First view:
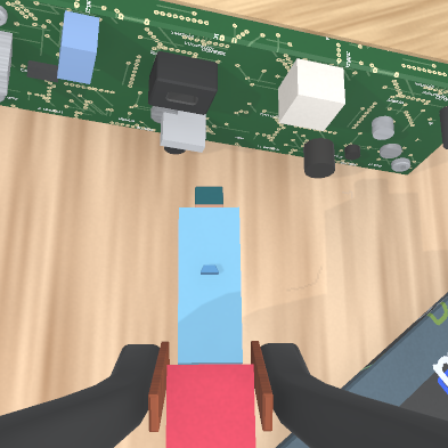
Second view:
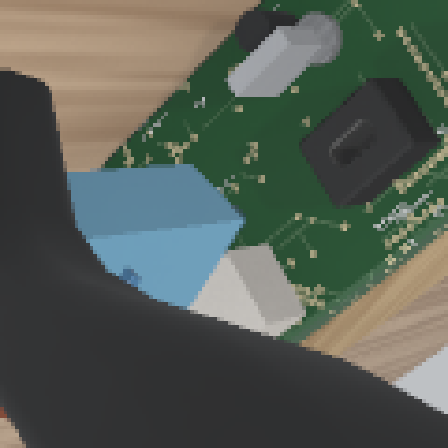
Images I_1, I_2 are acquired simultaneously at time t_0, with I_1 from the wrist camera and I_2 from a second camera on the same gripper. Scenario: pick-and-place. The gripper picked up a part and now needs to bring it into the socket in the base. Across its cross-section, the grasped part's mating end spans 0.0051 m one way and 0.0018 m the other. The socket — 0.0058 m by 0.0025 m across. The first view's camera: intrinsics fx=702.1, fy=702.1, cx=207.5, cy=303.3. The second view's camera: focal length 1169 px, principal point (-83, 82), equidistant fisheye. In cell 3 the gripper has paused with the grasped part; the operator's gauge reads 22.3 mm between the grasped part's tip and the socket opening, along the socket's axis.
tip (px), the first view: (208, 188)
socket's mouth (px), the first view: (182, 98)
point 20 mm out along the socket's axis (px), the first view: (179, 188)
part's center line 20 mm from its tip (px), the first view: (209, 293)
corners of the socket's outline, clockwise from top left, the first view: (169, 92), (197, 97), (194, 104), (166, 99)
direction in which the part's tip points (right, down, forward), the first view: [-0.01, -0.95, 0.30]
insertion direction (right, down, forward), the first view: [0.01, -0.94, 0.33]
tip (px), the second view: (230, 231)
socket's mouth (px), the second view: (352, 144)
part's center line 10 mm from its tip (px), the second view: (157, 241)
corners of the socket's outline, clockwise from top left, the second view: (329, 150), (364, 118), (376, 137), (340, 169)
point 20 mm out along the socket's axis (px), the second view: (243, 152)
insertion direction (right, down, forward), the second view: [0.79, 0.00, 0.61]
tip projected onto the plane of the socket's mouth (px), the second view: (354, 211)
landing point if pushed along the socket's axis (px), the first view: (210, 84)
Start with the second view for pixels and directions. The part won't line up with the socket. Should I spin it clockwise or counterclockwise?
Spin it 16° clockwise.
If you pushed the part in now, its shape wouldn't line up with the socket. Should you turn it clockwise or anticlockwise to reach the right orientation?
Turn it clockwise.
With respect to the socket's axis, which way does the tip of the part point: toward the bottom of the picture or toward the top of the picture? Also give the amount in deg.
0°
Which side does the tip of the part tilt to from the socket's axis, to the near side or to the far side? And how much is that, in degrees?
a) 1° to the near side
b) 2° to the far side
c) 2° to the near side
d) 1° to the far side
c
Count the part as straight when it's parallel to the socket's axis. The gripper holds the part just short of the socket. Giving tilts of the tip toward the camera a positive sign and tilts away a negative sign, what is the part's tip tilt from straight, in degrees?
+2°
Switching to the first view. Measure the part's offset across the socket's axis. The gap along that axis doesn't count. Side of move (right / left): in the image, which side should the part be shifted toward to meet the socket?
Left
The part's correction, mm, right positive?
-5.5 mm
